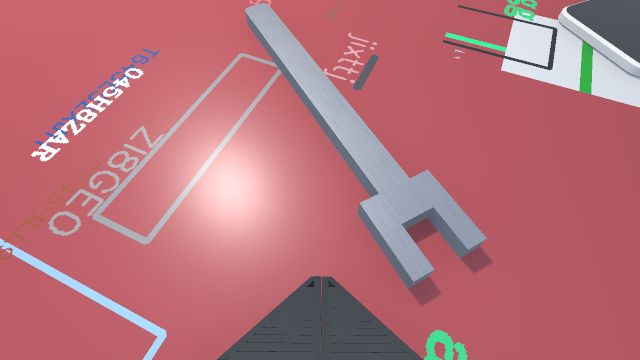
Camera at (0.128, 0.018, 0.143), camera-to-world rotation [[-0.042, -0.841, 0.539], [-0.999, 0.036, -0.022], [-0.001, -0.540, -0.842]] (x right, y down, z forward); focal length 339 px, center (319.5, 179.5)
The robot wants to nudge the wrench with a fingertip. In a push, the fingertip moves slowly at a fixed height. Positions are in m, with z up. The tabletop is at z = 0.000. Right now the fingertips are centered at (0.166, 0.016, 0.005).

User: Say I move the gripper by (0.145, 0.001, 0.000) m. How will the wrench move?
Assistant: It slides, and turns clockwise by about 10° (seen from above).
